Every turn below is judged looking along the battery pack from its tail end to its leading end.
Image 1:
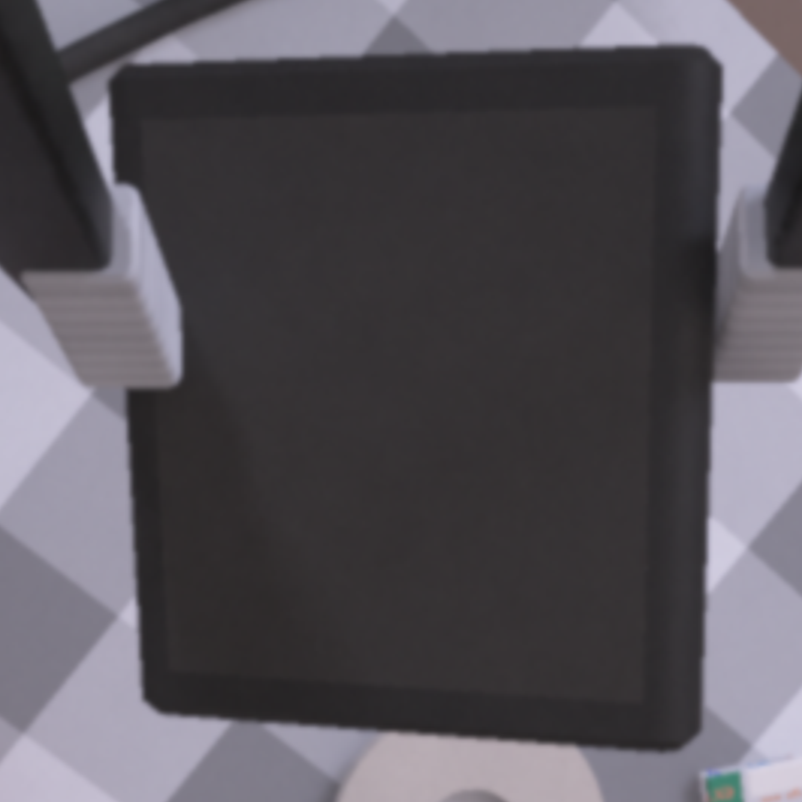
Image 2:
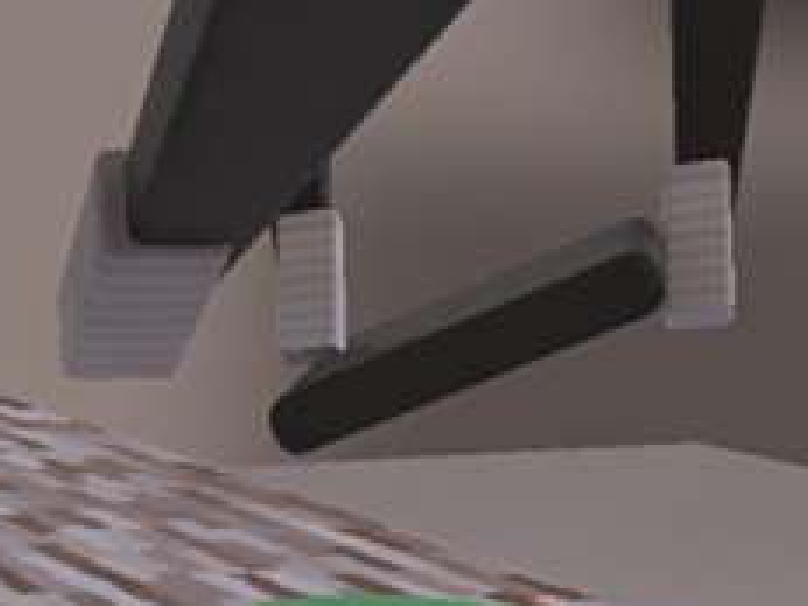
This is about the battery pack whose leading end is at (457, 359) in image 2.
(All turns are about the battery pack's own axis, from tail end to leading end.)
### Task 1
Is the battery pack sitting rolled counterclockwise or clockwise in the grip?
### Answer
Clockwise
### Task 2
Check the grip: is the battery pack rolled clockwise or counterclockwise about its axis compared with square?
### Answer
Clockwise
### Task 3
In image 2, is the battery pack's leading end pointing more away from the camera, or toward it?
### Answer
Toward
